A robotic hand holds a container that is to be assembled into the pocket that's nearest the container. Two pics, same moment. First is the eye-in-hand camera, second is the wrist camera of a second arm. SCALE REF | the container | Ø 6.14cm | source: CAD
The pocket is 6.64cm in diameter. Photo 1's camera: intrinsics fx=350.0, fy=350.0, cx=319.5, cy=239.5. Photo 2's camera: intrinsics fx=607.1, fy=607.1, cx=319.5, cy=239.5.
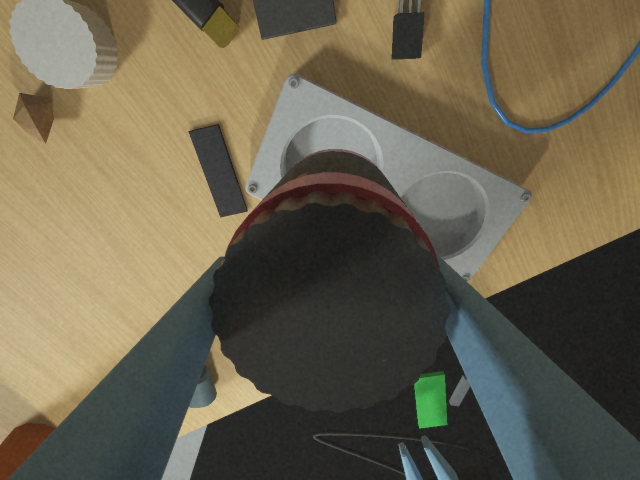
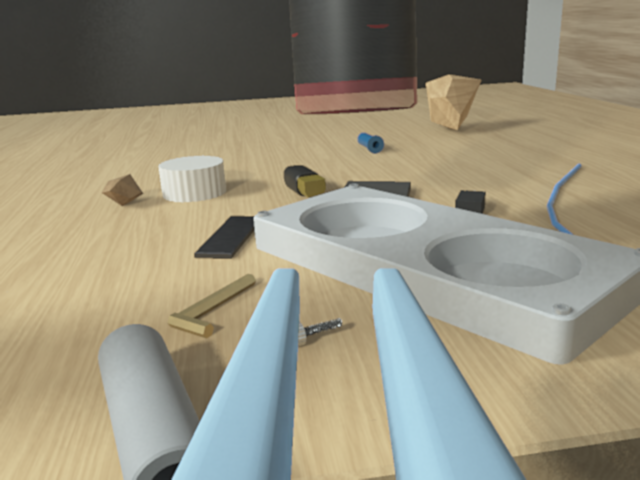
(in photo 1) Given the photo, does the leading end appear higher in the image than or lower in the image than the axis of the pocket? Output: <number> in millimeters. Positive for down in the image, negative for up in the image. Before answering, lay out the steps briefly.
Leading end at (334, 207), pocket at (331, 169)
Gap along the axis ≈ 58.4 mm
Pushed straight in, it lands at (331, 177)
Its miss has a component of 8.4 px down in the image
Scale that way ≈ 1.44 px/mm
Offset = 8.4 / 1.44 = 5.8 mm
=> 5.8
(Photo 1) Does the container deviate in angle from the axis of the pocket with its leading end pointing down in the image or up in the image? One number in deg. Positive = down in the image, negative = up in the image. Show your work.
Leading end at (334, 207)
50 mm back along its center line: (332, 238)
If it were straight, that would be at (339, 249)
The difference has a component of 11.0 px up in the image
At about 2.22 px/mm, that's 11.0 / 2.22 = 5.0 mm
Its back end leans asin(5.0 / 50) = 6° that way, so its leading end points down in the image
=> 6
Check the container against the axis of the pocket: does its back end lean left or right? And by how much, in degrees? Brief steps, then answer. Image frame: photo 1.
Leading end at (334, 207)
50 mm back along its center line: (332, 238)
If it were straight, that would be at (339, 249)
The difference has a component of 6.9 px left
At about 2.47 px/mm, that's 6.9 / 2.47 = 2.8 mm
Its back end leans asin(2.8 / 50) = 3° that way, so its leading end points right
=> 3° left
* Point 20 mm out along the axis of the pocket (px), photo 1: (332, 177)
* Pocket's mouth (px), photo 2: (362, 215)
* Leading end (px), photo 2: (356, 110)
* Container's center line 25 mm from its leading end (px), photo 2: (354, 59)
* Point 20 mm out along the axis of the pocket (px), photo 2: (362, 180)
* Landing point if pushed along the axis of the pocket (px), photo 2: (359, 219)
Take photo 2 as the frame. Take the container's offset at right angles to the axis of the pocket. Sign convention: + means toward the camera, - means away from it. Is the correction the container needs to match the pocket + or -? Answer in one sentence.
The correction is -.
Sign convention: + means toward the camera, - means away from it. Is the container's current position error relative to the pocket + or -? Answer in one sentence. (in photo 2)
The error is +.
